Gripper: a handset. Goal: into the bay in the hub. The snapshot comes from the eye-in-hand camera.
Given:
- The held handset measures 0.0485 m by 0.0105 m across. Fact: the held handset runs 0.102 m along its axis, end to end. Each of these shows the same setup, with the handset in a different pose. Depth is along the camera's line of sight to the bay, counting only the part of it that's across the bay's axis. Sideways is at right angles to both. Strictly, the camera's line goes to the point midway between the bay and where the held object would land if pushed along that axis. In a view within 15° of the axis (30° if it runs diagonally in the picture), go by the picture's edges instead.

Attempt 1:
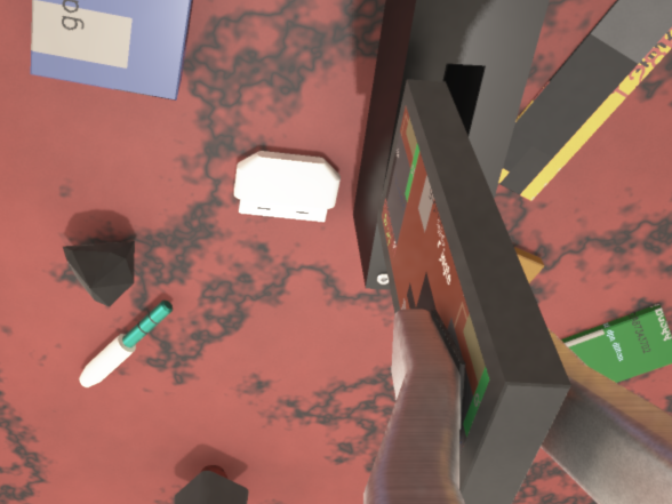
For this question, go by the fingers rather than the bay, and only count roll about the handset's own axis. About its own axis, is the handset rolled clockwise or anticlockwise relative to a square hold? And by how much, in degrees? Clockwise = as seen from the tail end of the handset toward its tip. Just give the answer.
clockwise, 4.4°

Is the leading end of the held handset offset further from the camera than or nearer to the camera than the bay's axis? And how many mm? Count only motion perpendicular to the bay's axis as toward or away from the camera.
nearer, 7.2 mm
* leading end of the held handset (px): (408, 154)
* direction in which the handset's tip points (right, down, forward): [0.00, -0.59, 0.81]

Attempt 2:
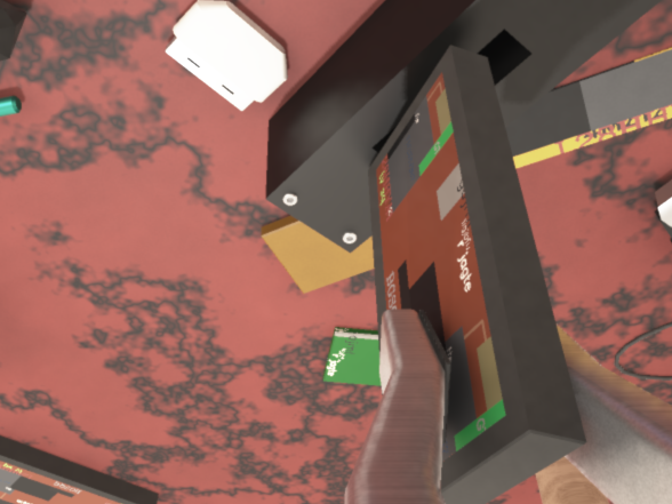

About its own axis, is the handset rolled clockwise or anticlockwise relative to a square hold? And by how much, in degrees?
clockwise, 19.3°
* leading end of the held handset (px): (422, 117)
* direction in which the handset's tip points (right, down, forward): [0.05, -0.73, 0.68]

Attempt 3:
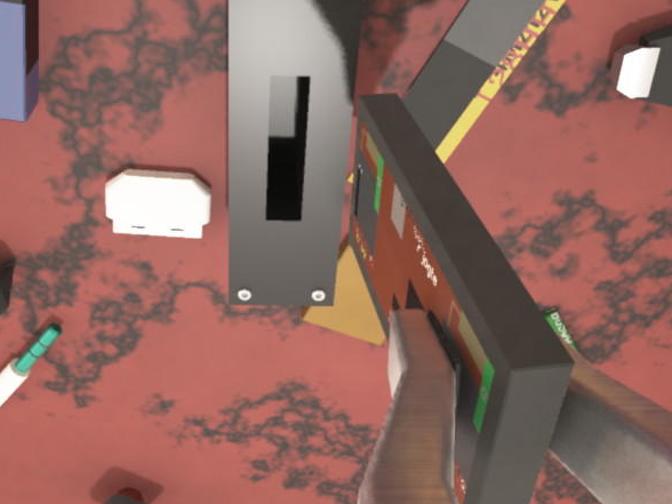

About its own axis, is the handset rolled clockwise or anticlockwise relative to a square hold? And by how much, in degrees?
clockwise, 0.1°

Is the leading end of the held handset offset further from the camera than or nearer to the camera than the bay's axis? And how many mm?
further, 6.2 mm
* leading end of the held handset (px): (370, 169)
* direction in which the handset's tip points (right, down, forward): [-0.13, -0.53, 0.84]

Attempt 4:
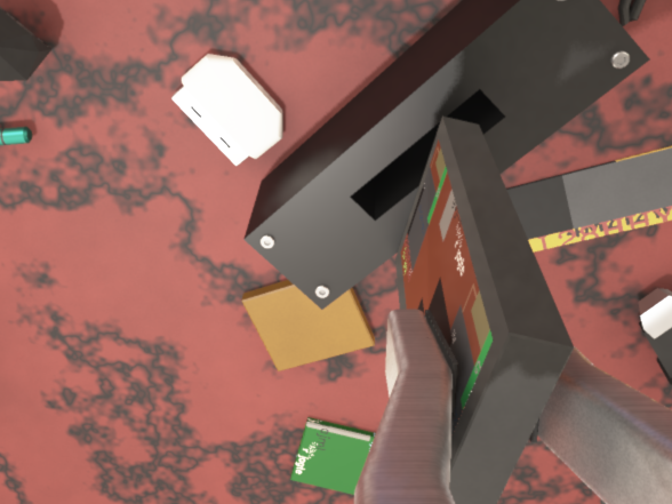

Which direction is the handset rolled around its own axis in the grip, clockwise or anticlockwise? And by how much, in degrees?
clockwise, 11.5°

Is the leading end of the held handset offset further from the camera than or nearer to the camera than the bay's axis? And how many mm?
further, 11.8 mm
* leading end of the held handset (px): (434, 194)
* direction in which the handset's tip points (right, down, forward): [0.11, -0.43, 0.90]

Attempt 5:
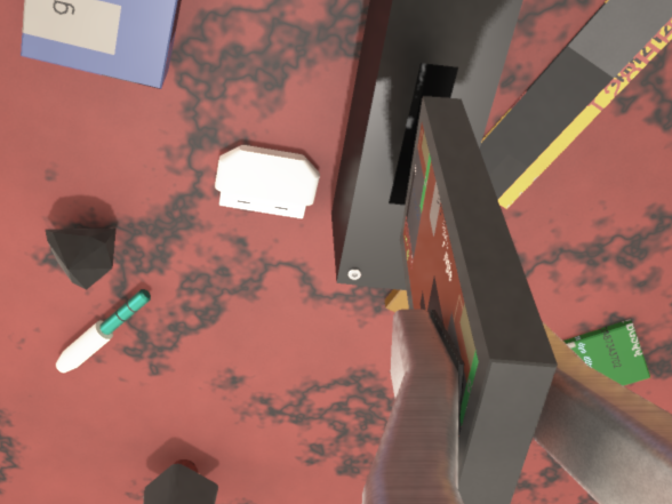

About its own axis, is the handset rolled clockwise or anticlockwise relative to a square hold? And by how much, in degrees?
clockwise, 2.1°

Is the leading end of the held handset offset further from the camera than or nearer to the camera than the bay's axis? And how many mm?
further, 2.2 mm
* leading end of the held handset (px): (428, 172)
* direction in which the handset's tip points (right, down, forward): [0.08, -0.52, 0.85]

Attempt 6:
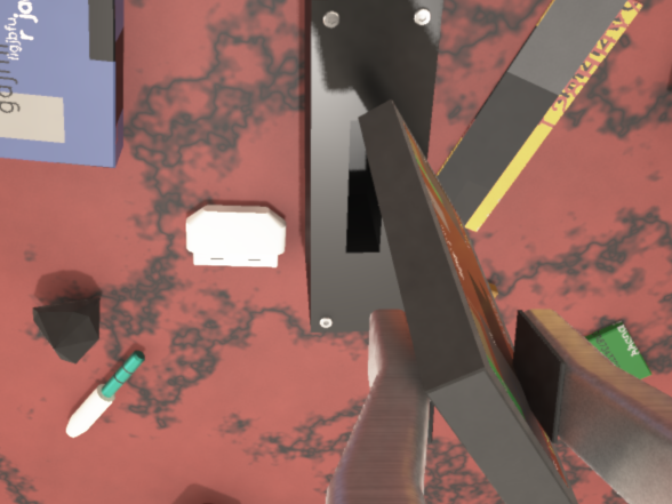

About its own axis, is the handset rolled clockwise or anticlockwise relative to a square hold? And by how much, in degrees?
anticlockwise, 32.0°

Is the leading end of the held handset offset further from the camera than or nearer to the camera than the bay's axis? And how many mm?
nearer, 9.4 mm
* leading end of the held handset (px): (412, 171)
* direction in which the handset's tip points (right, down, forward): [0.00, -0.52, 0.85]

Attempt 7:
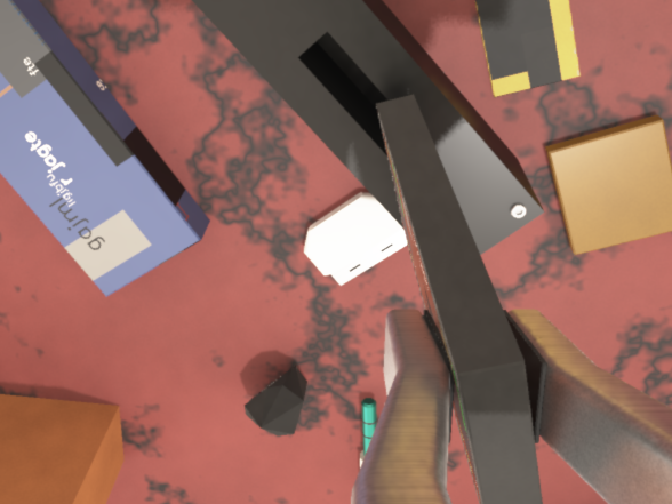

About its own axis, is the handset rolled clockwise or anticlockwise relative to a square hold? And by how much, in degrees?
anticlockwise, 15.6°

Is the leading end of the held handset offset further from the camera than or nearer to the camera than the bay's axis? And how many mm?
further, 18.7 mm
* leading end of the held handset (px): (409, 171)
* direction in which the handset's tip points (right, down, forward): [0.00, -0.52, 0.85]

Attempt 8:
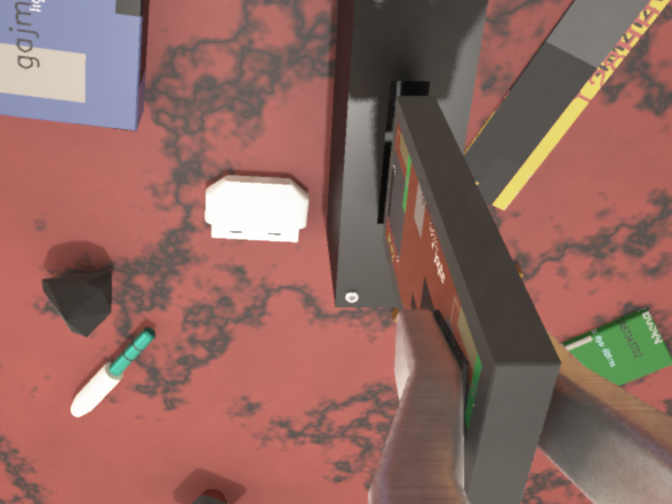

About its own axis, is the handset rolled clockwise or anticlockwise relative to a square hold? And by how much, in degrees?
0.0°

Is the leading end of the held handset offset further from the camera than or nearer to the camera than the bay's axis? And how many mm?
0.0 mm
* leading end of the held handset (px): (406, 171)
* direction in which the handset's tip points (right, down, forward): [0.00, -0.52, 0.85]
